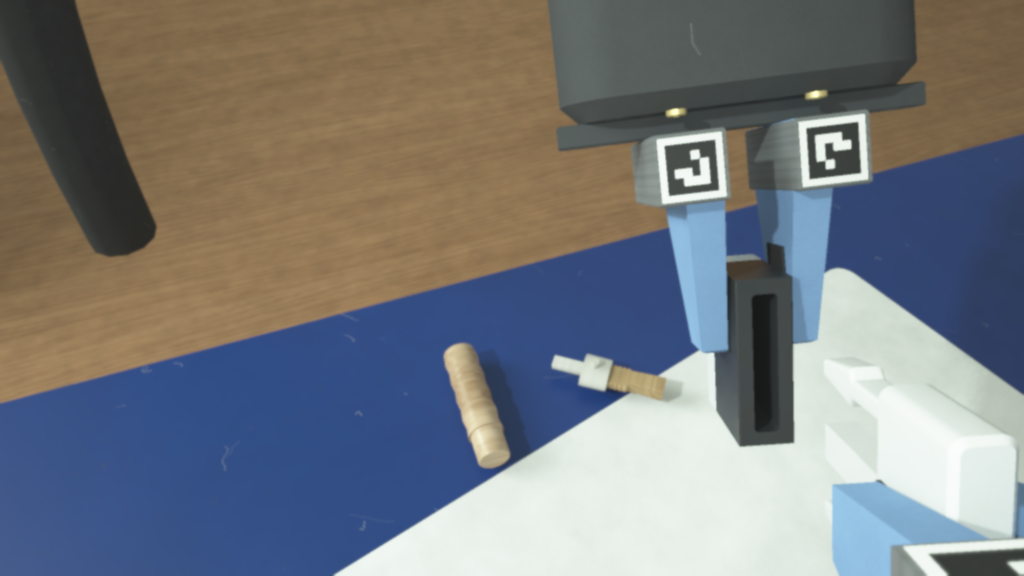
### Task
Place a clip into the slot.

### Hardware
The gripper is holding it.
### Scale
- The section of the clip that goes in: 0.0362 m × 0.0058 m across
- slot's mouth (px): (765, 364)
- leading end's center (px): (839, 438)
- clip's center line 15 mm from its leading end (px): (874, 473)
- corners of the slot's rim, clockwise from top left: (751, 295), (777, 293), (779, 431), (754, 432)
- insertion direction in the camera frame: [0.03, -0.20, 0.98]
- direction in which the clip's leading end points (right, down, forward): [0.04, -0.20, 0.98]
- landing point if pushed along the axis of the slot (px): (765, 364)
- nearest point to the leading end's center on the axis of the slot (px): (839, 438)
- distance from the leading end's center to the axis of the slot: 0.0 mm
